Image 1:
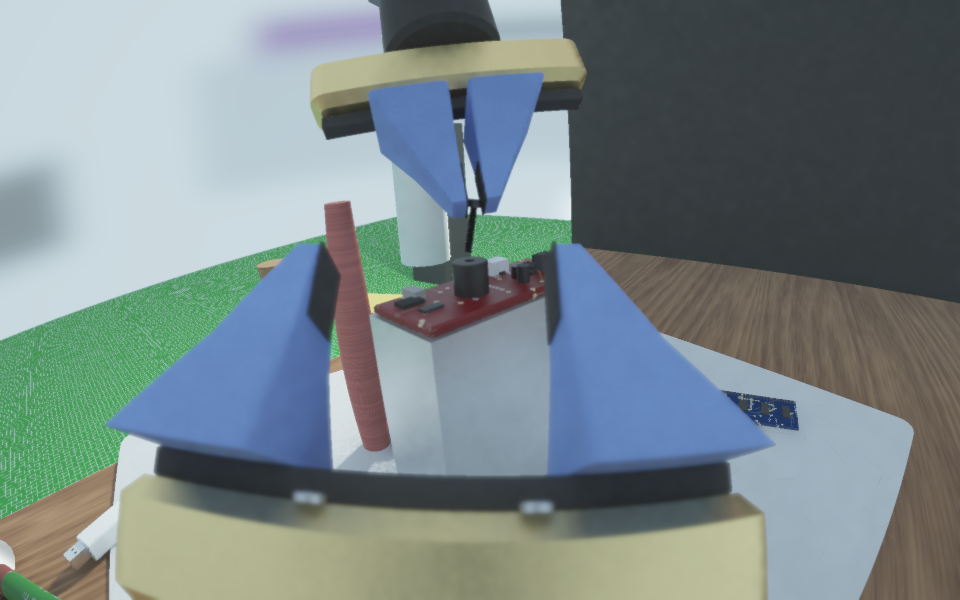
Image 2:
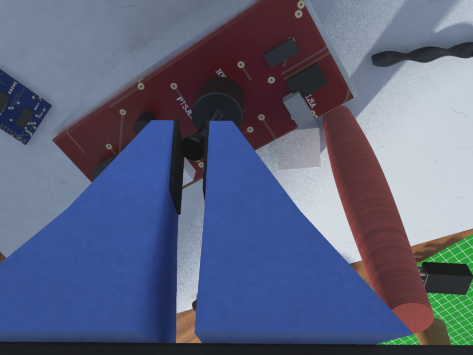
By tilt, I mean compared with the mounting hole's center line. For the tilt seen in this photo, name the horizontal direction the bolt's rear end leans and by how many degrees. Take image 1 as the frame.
Right, 11°

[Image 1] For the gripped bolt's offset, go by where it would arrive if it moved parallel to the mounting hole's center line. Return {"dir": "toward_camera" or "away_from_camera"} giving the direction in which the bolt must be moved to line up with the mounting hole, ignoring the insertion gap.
{"dir": "away_from_camera"}
